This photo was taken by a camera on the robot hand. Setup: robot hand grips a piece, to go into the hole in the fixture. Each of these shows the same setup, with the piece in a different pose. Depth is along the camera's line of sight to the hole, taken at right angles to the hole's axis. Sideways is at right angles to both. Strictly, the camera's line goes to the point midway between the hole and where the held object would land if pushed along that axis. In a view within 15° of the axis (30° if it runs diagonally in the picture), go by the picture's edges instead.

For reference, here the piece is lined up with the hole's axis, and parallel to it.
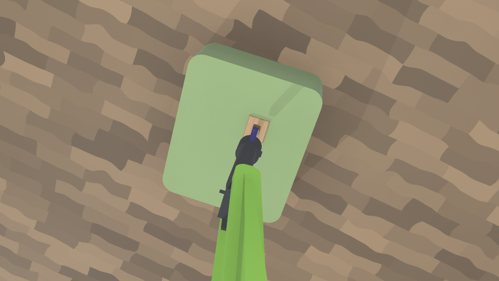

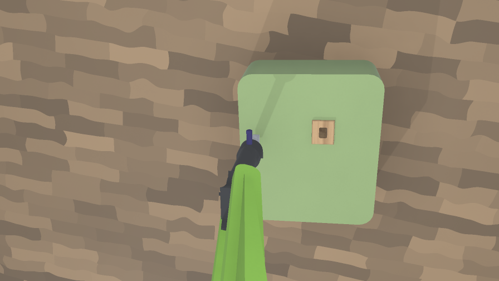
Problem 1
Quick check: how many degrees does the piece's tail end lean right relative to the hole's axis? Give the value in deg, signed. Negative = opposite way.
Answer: -1
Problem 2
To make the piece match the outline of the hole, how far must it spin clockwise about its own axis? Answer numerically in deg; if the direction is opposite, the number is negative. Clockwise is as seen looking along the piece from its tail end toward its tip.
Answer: -1
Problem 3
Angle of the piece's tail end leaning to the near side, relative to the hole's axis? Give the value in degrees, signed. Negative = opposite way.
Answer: 3
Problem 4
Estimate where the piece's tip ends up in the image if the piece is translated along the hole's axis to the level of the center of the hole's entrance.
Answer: (256, 138)
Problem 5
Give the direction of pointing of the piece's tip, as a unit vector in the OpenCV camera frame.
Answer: [0.16, -0.35, 0.92]

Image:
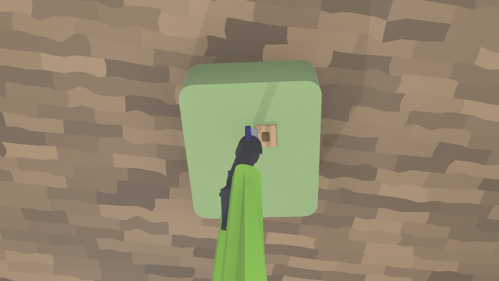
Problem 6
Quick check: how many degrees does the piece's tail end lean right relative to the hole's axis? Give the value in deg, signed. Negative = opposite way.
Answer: -7
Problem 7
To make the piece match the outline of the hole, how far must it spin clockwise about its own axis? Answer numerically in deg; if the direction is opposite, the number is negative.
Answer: -1
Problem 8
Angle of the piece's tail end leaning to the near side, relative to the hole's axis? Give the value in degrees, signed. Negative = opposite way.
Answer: 6
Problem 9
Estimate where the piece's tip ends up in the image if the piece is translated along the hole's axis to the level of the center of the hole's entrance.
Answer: (254, 132)
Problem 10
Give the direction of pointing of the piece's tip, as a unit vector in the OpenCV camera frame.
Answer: [0.15, -0.40, 0.90]

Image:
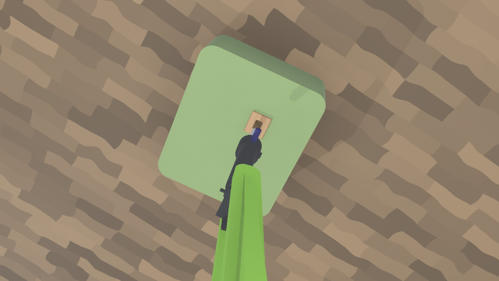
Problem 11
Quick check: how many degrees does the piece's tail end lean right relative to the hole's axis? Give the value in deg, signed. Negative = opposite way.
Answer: 0
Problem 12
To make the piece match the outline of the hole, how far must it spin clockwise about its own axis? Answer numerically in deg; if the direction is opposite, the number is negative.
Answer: 0
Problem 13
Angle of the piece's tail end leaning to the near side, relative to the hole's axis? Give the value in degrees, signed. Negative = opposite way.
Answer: 0
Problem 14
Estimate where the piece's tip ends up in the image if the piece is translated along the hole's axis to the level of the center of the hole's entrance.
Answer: (257, 125)
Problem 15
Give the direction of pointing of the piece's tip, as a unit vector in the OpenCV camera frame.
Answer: [0.15, -0.40, 0.90]

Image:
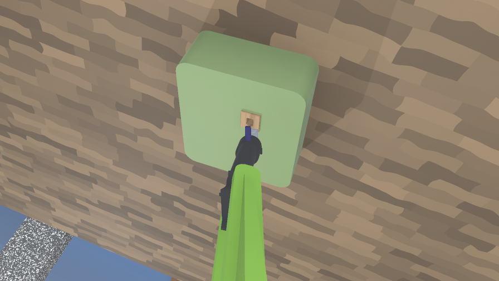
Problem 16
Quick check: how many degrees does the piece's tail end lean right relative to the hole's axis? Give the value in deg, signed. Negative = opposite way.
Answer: 1
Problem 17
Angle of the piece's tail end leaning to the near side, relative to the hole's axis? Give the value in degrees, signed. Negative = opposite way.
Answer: 27
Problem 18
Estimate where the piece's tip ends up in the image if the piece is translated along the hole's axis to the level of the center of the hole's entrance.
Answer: (262, 115)
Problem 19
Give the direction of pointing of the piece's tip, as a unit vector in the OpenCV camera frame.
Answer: [0.15, -0.40, 0.90]

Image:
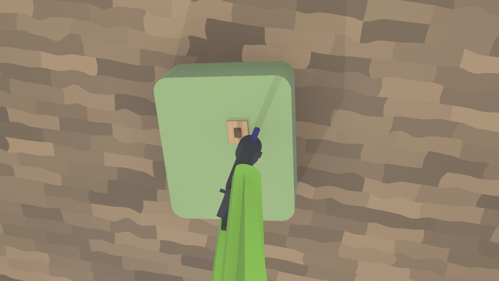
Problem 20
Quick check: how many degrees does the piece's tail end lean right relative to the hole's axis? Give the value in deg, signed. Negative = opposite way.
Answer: 0
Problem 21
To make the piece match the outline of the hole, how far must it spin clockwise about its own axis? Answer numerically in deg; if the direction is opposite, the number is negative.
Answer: -24
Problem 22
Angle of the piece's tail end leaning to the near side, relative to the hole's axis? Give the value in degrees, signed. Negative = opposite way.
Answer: 0
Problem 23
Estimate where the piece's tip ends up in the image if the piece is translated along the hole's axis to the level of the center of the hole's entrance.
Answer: (255, 132)
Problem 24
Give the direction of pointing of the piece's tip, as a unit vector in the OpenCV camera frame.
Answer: [0.15, -0.40, 0.90]

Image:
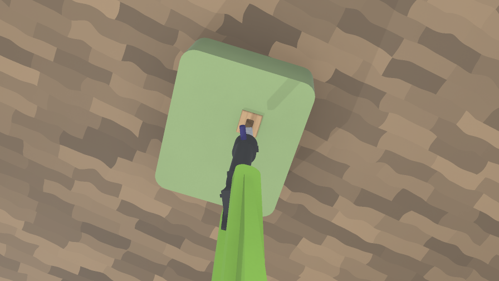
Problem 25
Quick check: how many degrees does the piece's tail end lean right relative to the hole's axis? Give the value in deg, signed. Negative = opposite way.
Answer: 0
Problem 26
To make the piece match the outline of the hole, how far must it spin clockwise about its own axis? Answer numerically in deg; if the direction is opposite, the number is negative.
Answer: 21
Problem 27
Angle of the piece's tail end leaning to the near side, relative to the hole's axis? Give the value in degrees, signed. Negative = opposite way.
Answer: 0
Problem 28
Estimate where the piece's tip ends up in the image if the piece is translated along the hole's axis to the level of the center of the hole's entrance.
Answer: (250, 127)
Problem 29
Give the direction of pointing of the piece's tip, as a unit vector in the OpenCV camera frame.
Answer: [0.10, -0.42, 0.90]

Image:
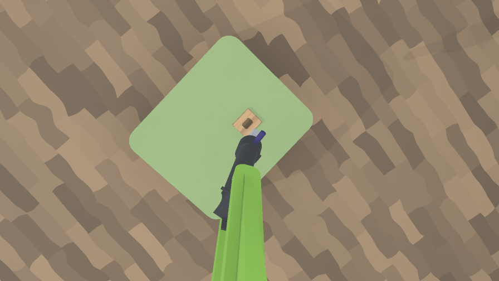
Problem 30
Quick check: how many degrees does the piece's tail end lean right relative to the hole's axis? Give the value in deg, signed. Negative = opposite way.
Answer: -15
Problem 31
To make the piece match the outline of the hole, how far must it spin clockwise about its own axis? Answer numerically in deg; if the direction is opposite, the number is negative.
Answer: 9
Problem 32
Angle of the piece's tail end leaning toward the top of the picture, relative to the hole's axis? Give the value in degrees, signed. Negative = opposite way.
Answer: -15
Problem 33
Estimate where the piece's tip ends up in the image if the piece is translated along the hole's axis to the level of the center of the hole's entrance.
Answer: (250, 128)
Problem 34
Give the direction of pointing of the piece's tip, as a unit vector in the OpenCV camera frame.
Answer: [0.15, -0.40, 0.90]
